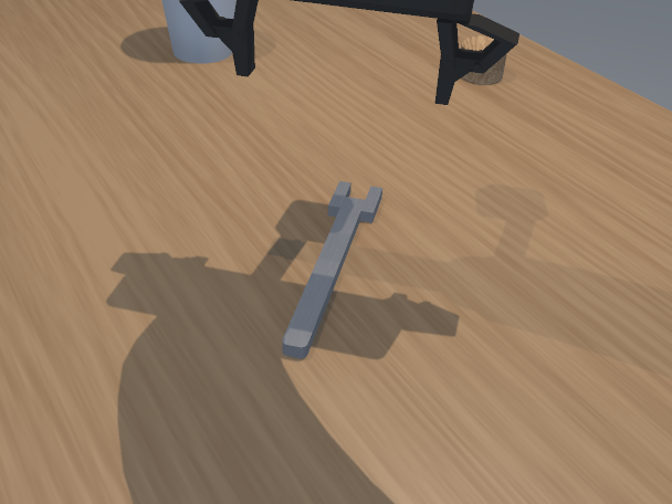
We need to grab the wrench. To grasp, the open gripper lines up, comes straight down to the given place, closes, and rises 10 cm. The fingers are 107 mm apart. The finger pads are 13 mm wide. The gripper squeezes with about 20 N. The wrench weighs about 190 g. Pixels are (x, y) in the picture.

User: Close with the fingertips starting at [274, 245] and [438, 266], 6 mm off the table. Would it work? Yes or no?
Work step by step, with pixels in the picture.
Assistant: Way in: clear.
The fingers overlap it by 3 mm from their tips.
Width at the pads: 14 mm
Once gripped, the pads press on it head-on.
Weight: about 190 g
Center of mass: [334, 252], 3 mm horizontally from the middle of where it's gripped
The pads can hold that.
Answer: Yes
